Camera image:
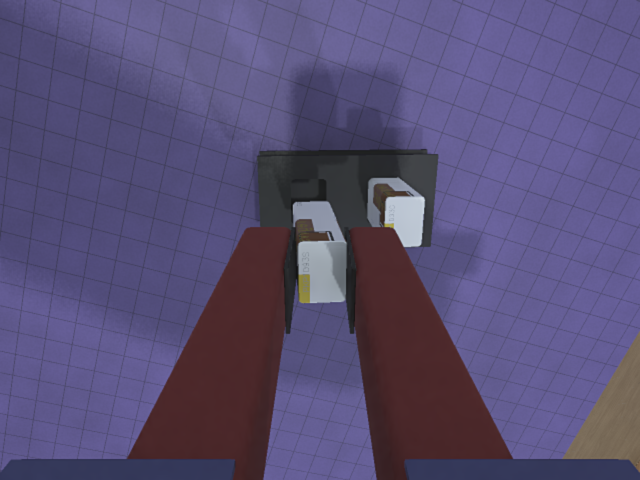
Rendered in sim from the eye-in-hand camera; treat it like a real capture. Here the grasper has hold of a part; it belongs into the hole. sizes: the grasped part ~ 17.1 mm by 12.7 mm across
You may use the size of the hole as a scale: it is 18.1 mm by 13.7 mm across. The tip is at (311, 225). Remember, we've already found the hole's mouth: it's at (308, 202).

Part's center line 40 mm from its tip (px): (321, 268)
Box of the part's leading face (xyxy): [292, 201, 329, 249]
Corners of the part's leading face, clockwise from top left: (292, 201), (329, 201), (329, 248), (293, 249)
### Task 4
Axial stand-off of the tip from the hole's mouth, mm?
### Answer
Can't tell exactly when looking along the axis: probably 12 to 30 mm. A side view would help.
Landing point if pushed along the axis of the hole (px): (309, 212)
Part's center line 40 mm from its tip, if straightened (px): (319, 269)
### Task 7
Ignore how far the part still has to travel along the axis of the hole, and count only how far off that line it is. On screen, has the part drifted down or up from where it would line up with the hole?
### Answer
Down
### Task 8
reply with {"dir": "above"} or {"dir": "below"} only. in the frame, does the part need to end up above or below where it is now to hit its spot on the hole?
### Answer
{"dir": "above"}
